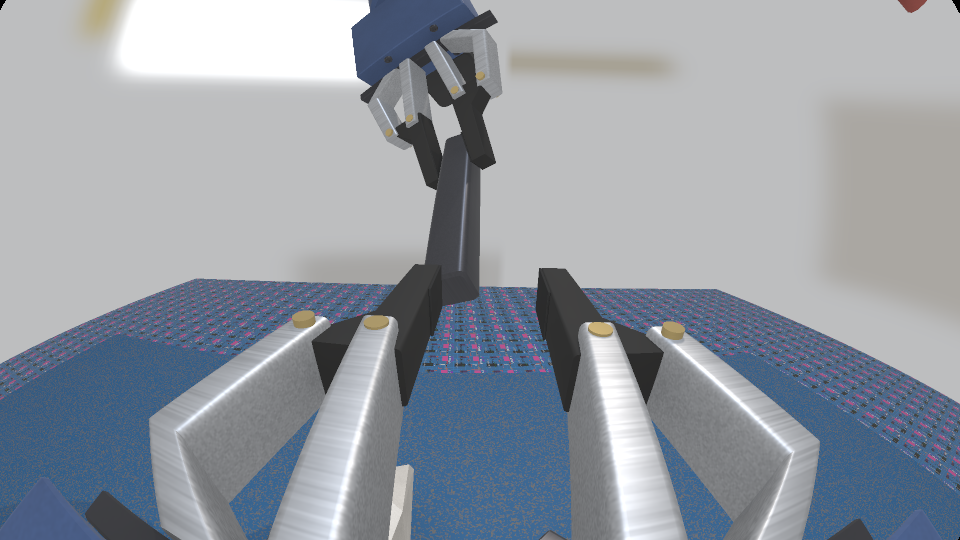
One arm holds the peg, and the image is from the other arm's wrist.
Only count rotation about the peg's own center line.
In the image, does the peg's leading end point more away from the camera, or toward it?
Toward

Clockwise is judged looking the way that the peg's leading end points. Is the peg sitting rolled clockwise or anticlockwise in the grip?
Anticlockwise
